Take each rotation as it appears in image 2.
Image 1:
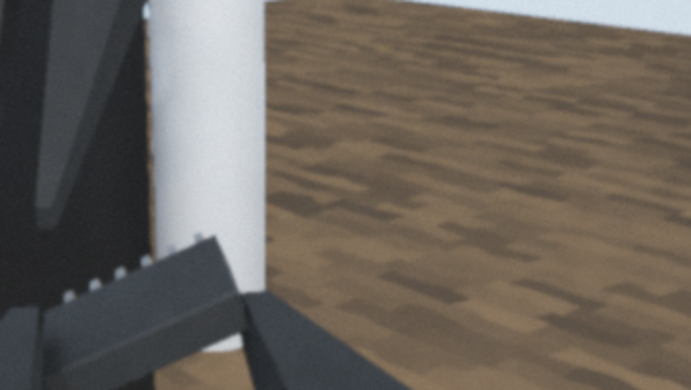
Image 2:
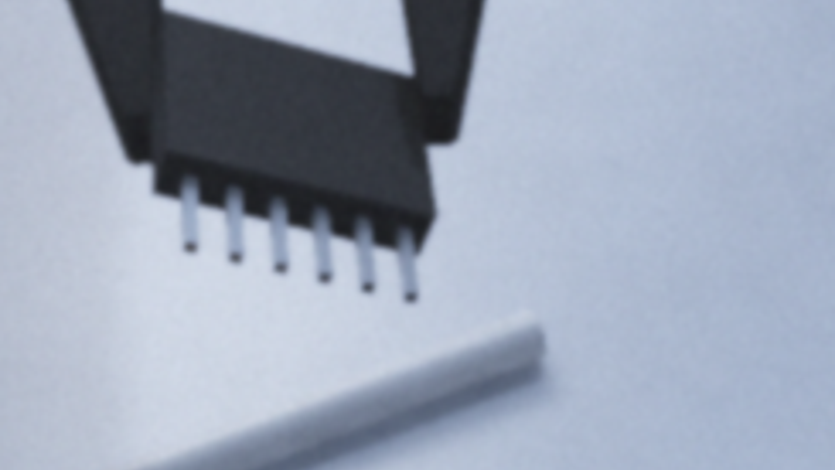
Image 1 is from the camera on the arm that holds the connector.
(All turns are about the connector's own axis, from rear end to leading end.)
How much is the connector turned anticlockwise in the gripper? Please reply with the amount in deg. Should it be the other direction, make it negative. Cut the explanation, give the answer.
-22
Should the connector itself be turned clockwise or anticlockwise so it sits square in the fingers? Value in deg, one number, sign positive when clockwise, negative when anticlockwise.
-22
